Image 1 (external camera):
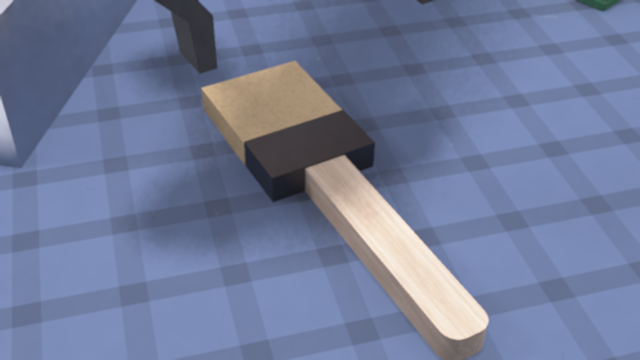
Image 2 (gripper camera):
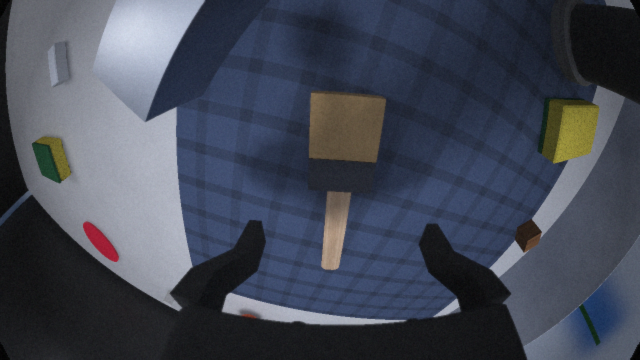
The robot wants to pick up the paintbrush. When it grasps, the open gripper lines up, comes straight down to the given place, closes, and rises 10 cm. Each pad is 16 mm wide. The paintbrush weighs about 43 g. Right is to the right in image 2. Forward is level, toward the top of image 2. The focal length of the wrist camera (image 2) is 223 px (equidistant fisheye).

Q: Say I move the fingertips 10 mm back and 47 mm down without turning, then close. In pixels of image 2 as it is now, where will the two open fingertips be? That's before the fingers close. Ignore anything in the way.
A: (281, 196) and (399, 199)

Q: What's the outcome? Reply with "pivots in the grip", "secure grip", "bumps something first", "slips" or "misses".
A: misses
